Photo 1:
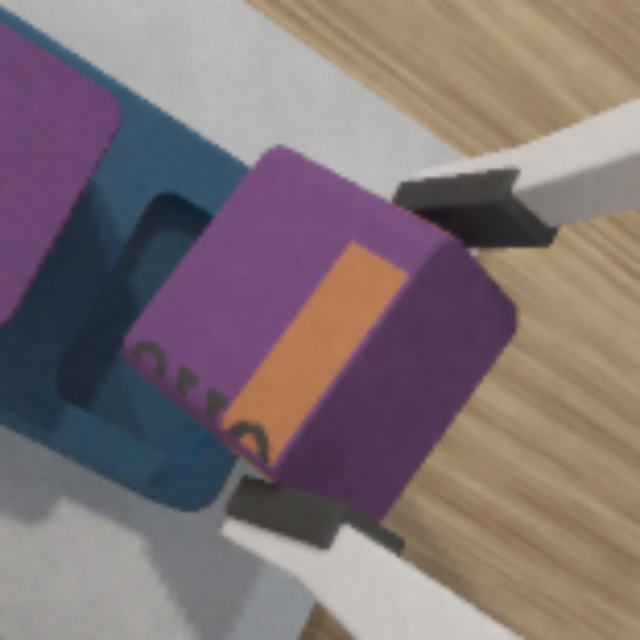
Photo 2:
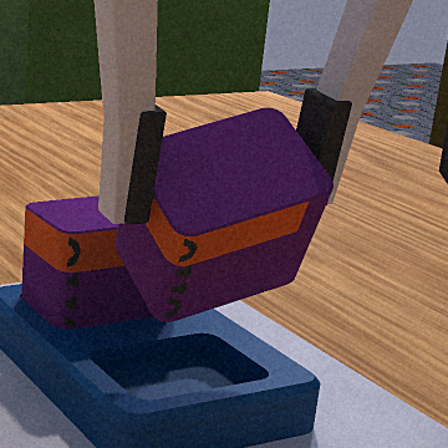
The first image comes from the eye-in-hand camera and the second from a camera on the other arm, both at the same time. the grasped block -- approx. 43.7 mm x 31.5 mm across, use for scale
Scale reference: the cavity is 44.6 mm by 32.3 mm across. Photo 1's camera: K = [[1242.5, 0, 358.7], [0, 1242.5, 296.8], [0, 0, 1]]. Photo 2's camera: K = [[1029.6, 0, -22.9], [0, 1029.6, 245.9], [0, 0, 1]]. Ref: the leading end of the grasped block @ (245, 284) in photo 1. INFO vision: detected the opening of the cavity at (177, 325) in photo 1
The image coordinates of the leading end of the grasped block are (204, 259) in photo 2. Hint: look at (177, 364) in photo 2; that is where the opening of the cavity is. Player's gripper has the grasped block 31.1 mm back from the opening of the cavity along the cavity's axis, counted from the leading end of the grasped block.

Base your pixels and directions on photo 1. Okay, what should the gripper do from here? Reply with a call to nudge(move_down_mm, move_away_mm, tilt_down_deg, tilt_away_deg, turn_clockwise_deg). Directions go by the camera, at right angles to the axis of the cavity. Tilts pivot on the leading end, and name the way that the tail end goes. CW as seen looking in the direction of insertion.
nudge(5.4, -2.9, -30, -17, -2)

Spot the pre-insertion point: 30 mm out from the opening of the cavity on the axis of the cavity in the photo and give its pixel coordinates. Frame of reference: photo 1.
(232, 319)

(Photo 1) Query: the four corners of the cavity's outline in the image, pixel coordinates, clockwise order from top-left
(159, 182), (297, 267), (195, 469), (45, 389)

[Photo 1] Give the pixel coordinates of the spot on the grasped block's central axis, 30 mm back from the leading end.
(363, 364)

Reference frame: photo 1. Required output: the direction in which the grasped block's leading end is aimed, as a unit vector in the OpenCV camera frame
[-0.66, -0.41, 0.62]

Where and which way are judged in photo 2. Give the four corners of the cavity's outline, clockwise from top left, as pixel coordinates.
(82, 352), (210, 331), (276, 376), (139, 402)

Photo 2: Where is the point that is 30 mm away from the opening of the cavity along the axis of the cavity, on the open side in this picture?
(187, 266)

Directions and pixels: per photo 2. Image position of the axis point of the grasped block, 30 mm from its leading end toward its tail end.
(223, 191)

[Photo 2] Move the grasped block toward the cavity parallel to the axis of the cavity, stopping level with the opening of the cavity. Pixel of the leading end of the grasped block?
(193, 359)

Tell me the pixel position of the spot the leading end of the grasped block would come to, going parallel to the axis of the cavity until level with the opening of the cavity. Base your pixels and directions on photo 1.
(187, 295)

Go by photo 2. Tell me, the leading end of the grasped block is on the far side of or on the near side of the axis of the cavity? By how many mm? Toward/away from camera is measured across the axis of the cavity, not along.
Far side, 4.4 mm

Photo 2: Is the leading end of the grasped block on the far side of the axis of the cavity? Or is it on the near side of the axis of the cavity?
Far side

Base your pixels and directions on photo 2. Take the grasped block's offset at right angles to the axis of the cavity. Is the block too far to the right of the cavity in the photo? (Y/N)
Y

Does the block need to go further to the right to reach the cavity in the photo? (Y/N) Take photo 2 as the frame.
N
